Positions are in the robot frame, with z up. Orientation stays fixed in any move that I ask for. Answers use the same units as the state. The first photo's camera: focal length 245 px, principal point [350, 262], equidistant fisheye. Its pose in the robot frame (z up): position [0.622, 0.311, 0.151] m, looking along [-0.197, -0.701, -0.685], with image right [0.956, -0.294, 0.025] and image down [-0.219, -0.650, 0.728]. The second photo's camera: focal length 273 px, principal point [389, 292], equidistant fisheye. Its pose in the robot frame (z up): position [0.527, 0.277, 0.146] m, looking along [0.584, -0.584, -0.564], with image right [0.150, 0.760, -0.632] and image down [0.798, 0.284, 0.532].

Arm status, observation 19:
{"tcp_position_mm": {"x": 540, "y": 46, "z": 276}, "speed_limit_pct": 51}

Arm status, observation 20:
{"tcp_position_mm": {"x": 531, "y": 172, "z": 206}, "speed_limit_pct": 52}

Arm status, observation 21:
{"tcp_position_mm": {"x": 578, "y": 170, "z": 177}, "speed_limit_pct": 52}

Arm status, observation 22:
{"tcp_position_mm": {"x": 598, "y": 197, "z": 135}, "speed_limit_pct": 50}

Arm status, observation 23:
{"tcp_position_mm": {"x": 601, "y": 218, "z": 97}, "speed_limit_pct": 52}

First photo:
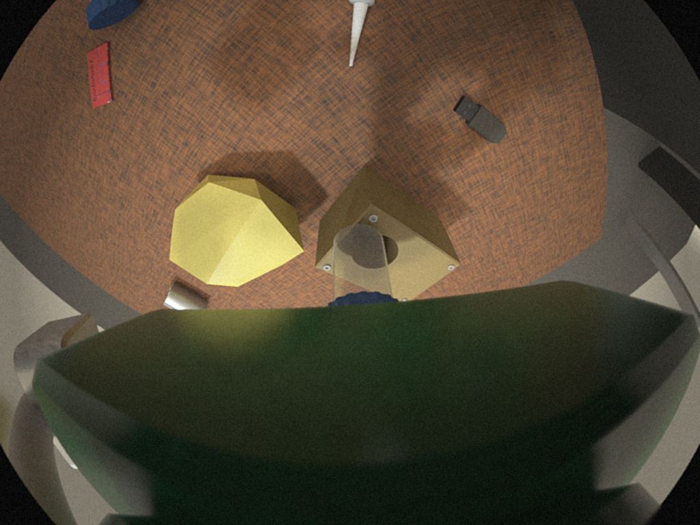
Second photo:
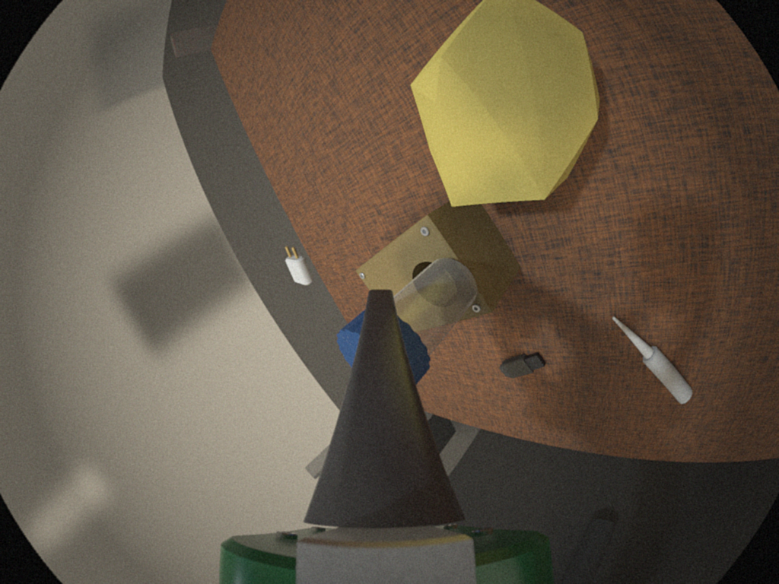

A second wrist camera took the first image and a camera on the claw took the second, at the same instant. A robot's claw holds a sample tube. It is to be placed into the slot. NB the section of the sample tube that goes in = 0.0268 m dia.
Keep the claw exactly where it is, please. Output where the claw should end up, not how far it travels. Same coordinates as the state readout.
{"x": 601, "y": 218, "z": 97}
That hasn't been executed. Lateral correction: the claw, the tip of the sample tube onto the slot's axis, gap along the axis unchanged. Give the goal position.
{"x": 608, "y": 206, "z": 97}
